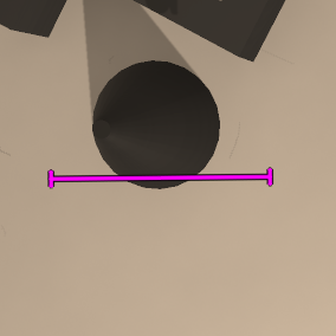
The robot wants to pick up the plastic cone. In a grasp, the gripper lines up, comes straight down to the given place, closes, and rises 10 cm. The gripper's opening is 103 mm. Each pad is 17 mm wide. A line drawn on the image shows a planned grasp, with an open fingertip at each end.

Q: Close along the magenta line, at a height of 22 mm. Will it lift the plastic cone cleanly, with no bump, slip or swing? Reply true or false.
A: false
